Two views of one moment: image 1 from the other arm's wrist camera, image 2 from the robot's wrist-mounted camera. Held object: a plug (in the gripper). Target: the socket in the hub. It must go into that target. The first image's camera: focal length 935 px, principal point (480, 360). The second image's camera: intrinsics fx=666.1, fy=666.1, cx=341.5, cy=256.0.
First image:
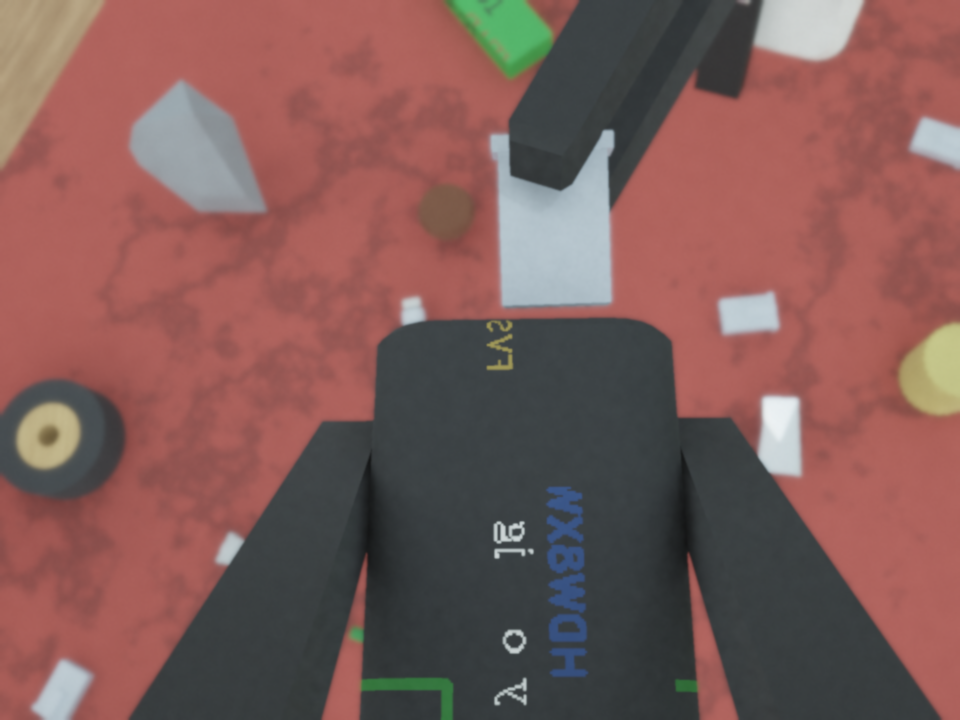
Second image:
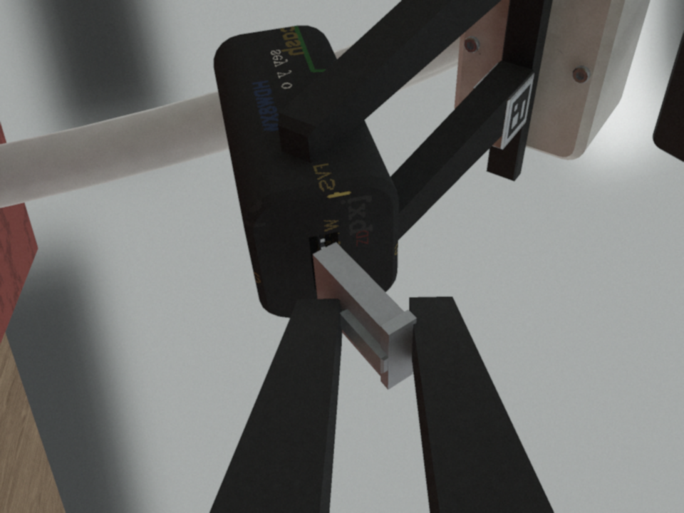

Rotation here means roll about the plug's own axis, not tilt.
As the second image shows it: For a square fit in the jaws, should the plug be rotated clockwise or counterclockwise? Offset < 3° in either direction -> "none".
none

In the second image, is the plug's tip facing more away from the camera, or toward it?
away

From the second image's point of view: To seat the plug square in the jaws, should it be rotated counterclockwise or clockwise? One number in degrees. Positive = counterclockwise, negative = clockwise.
1
